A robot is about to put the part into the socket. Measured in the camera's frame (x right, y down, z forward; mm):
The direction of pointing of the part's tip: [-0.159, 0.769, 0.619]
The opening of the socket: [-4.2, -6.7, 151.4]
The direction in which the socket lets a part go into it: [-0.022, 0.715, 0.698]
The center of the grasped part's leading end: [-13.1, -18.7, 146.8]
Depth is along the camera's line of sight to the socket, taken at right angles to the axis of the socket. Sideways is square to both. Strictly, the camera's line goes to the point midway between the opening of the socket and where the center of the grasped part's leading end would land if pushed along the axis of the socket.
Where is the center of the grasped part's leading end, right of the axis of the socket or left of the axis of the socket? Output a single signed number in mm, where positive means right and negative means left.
-8.8
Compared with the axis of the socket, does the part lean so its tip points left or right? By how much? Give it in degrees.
Left, 8°
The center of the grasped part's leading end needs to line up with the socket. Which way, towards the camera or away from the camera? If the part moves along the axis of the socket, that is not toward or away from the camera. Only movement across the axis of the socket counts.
Towards
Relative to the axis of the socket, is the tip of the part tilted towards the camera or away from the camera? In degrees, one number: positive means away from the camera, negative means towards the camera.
-5
